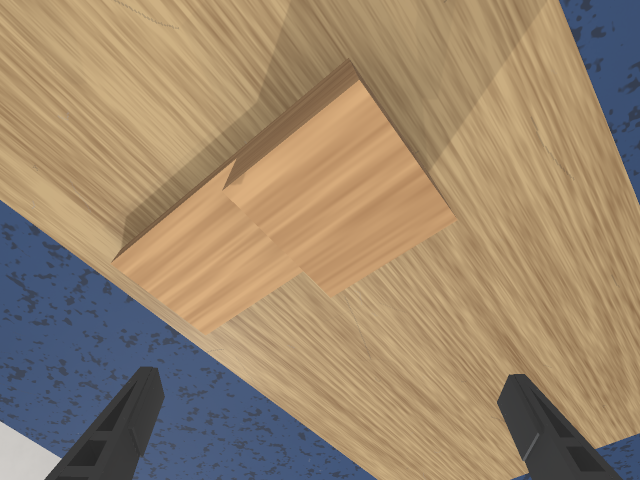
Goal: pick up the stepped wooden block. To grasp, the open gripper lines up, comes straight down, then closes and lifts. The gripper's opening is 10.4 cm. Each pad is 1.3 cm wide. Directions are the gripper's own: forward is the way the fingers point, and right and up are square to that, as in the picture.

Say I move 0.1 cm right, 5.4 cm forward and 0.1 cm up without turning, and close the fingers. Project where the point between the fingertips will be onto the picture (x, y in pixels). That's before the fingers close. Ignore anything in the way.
(331, 276)

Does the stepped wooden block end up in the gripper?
No

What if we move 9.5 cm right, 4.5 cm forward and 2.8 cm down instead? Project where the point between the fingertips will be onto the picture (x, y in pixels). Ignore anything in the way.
(539, 345)

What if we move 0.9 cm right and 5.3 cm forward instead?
(350, 278)

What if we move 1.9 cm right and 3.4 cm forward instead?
(381, 310)

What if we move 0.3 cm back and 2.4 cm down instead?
(330, 441)
